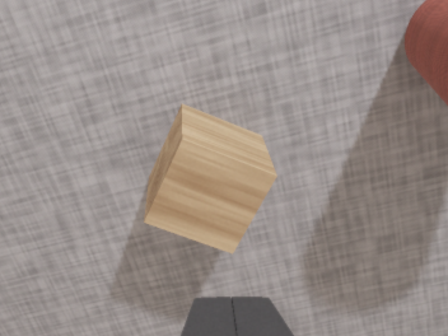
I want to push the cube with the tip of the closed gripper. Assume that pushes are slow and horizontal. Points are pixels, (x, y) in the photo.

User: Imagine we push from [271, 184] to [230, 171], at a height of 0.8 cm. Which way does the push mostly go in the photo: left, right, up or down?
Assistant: left

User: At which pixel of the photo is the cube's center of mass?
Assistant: [206, 176]

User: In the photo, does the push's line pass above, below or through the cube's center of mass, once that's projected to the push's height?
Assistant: Through it

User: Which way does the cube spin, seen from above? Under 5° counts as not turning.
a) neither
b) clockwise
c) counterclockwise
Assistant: a
